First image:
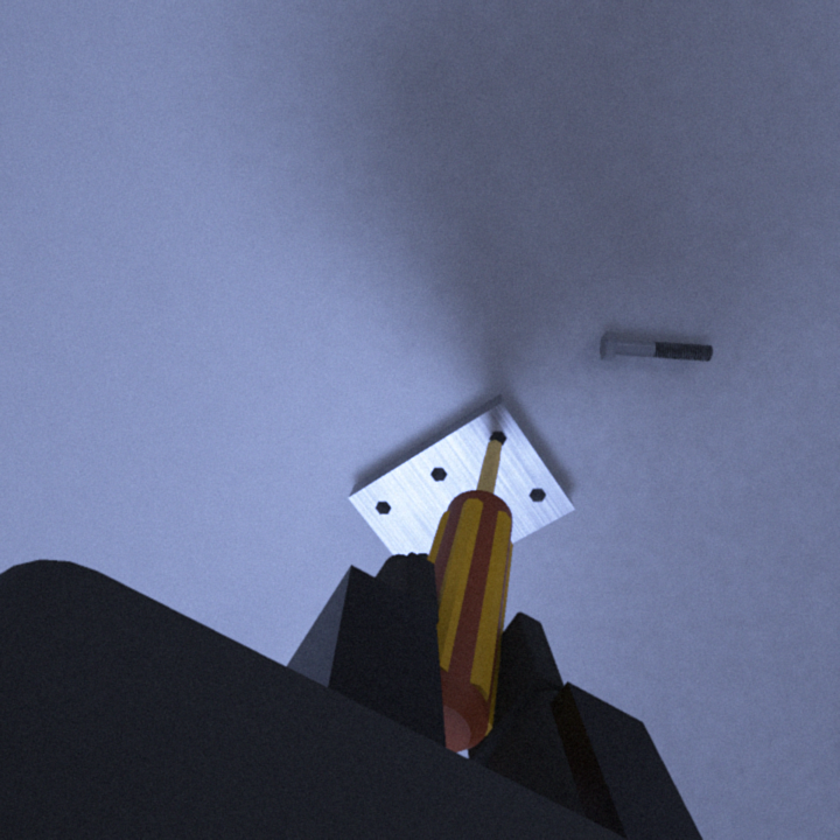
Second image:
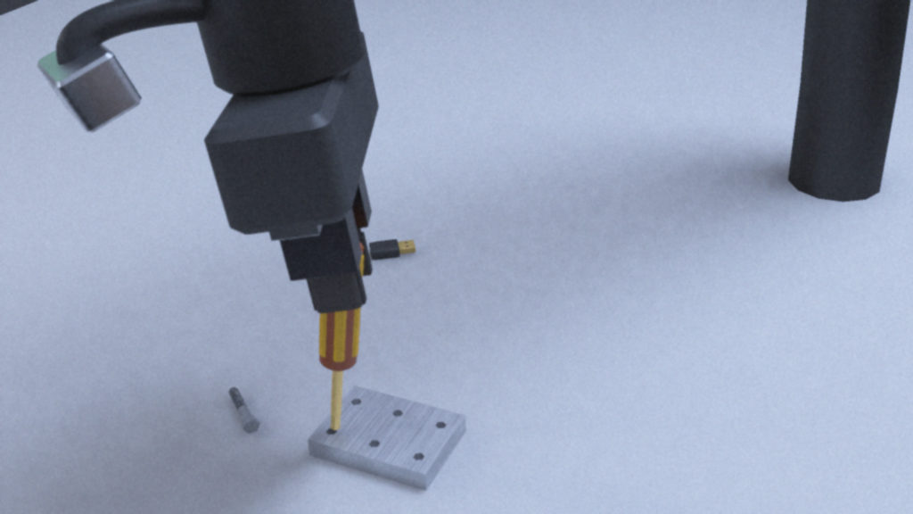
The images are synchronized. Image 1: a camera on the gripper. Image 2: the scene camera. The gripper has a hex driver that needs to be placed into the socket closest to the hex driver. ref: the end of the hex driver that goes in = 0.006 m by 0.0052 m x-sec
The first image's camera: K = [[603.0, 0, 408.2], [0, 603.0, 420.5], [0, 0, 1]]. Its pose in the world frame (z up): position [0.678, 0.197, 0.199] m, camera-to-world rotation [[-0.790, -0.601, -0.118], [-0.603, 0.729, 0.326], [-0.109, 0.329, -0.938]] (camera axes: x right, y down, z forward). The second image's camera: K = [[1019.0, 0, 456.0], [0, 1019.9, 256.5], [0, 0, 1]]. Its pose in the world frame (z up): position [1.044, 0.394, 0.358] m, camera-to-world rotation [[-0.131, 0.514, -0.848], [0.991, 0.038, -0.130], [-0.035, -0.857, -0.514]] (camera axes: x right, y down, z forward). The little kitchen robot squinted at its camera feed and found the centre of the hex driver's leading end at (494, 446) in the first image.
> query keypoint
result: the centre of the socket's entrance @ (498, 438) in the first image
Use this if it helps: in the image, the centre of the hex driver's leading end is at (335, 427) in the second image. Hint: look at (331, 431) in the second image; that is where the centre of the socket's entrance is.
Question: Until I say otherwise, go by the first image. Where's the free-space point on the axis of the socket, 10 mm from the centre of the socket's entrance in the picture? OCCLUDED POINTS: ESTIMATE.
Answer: (498, 448)
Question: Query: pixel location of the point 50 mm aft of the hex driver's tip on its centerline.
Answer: (479, 519)
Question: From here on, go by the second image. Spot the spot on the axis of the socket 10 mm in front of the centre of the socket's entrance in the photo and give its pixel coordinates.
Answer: (329, 417)
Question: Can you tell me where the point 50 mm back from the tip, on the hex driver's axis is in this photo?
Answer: (338, 357)
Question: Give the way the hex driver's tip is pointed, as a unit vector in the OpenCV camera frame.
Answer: [-0.10, 0.82, 0.56]
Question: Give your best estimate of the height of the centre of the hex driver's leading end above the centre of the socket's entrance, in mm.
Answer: 2.8 mm
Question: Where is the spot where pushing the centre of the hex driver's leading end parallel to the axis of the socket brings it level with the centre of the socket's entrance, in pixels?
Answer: (335, 430)
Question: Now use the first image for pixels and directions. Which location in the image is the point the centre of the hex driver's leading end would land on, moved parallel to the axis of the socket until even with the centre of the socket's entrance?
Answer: (494, 443)
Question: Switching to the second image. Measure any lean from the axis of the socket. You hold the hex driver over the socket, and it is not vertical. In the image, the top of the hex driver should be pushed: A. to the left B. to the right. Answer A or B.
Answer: A
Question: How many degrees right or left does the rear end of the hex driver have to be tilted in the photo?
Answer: 7° left.
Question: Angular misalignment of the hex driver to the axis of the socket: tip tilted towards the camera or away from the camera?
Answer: away
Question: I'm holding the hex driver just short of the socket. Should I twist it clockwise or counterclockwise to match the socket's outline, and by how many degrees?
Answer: Clockwise, 24 degrees.
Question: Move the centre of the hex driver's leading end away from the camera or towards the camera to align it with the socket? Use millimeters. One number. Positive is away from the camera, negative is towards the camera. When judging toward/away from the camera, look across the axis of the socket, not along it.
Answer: 0.5
